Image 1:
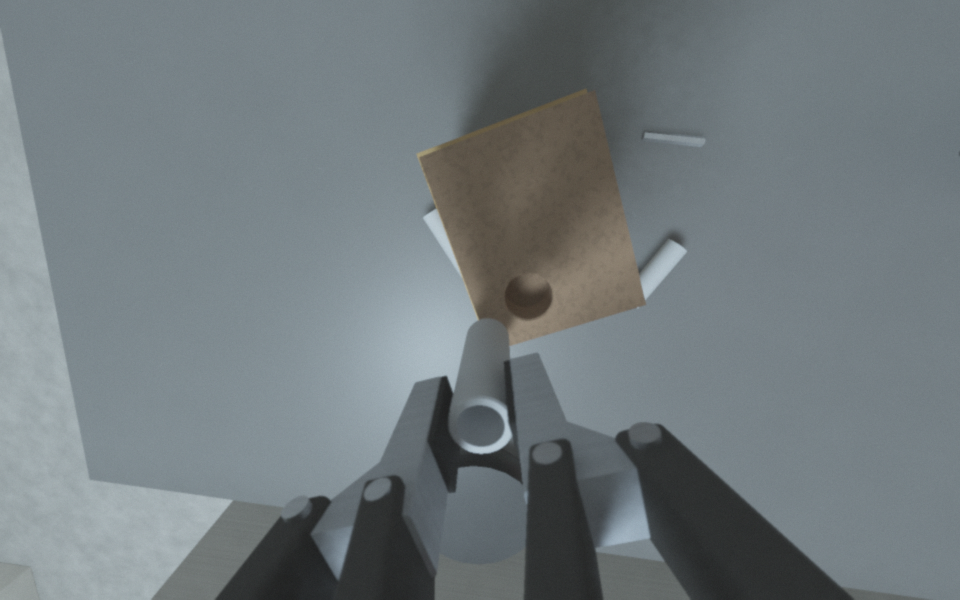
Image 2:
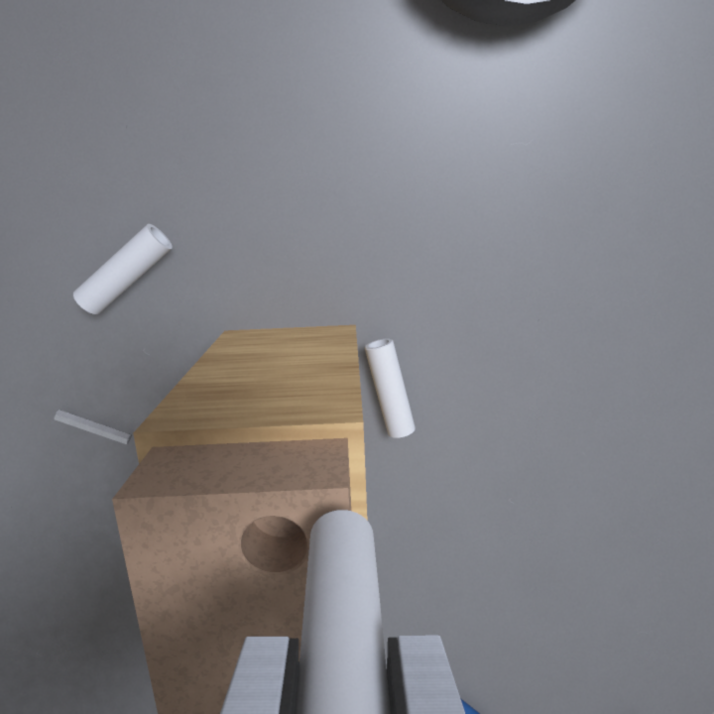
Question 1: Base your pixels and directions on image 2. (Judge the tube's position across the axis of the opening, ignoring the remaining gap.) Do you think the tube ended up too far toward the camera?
Yes

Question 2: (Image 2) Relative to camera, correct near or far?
Far

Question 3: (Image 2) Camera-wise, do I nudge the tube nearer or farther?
farther

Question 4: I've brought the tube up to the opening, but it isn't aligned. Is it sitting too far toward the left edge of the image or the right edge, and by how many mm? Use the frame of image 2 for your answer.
The right edge, 16.6 mm
